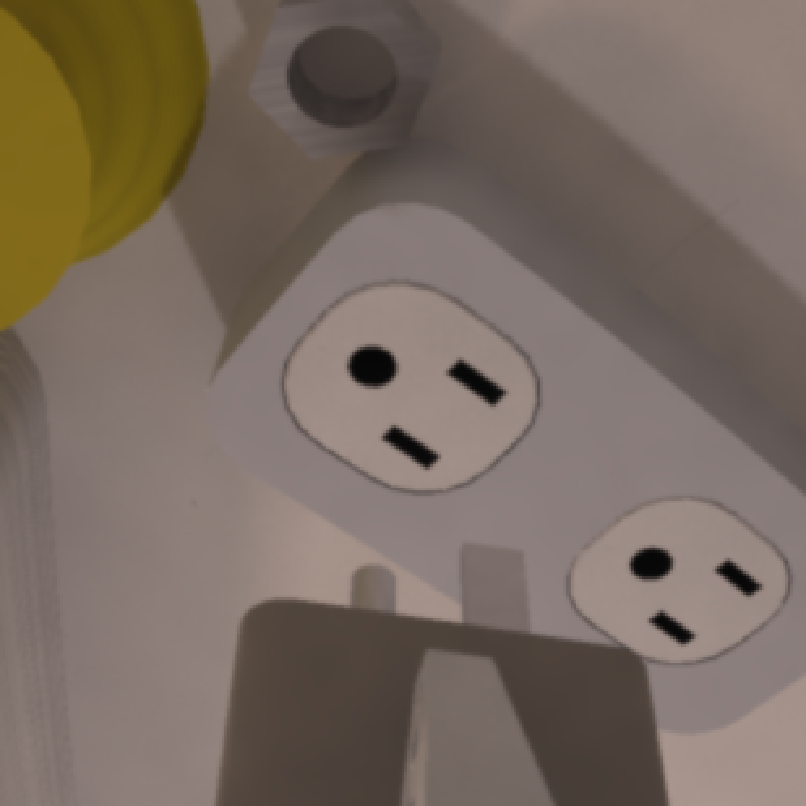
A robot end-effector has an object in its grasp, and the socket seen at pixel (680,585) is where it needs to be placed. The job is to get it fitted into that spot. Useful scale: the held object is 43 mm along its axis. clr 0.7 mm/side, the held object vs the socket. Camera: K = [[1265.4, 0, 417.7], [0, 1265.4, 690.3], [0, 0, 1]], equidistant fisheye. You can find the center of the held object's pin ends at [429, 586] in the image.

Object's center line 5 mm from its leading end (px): [429, 620]
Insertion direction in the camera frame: [0.04, -0.72, 0.69]
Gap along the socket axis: 31.4 mm
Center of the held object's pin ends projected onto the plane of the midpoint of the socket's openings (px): [437, 417]

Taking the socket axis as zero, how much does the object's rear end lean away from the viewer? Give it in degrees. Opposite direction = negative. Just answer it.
1.6

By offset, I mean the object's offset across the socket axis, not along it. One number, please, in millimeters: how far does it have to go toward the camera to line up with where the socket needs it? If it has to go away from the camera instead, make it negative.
-30.8 mm

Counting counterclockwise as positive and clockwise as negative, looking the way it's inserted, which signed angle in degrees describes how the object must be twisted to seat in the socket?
-27.3°

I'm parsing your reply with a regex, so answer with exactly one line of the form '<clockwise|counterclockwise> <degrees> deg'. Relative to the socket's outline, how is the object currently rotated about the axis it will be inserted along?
counterclockwise 27.3 deg
